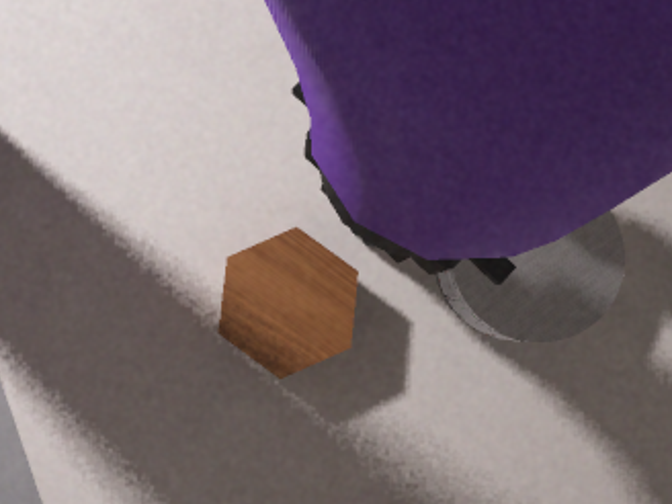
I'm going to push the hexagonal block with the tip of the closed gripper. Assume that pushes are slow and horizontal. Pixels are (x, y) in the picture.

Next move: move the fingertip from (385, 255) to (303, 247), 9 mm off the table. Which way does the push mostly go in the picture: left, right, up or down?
left

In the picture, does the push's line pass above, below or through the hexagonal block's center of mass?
Above it

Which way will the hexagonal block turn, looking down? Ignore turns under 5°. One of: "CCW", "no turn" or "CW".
CCW
